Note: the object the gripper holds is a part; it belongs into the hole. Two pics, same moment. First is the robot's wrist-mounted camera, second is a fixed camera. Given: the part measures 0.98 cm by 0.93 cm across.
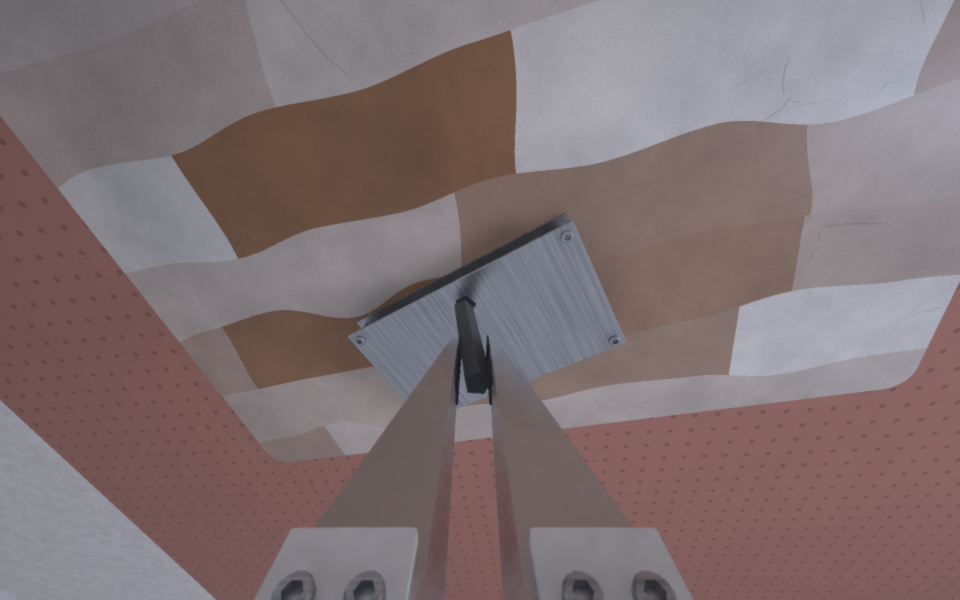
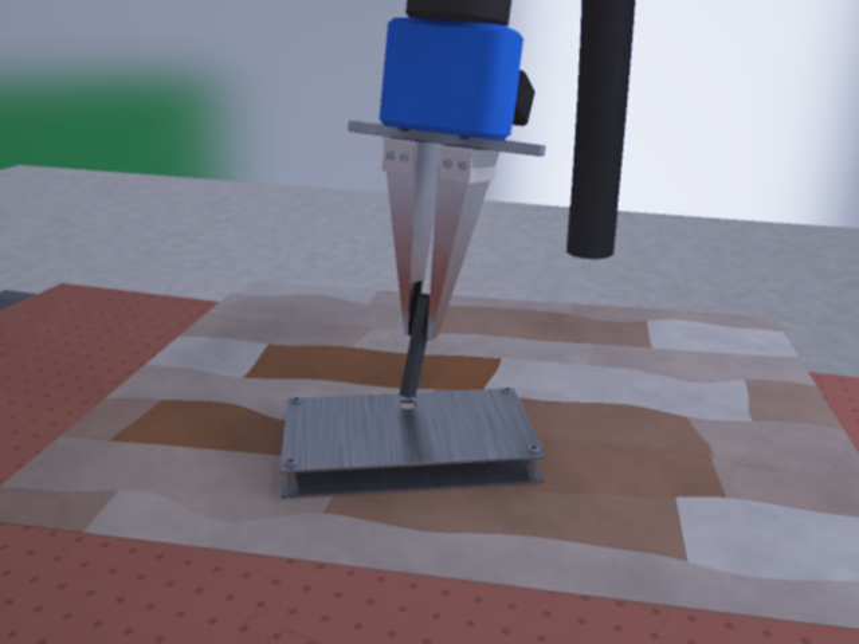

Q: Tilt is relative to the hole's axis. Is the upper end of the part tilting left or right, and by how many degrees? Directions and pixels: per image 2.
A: Right, 10 degrees

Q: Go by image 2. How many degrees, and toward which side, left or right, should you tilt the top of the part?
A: 10 degrees, left

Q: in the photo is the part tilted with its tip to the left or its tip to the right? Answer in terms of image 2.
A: left

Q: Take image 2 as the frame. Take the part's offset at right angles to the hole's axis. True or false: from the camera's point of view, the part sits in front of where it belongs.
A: False

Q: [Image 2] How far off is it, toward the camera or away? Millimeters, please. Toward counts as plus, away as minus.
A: -1.5 mm
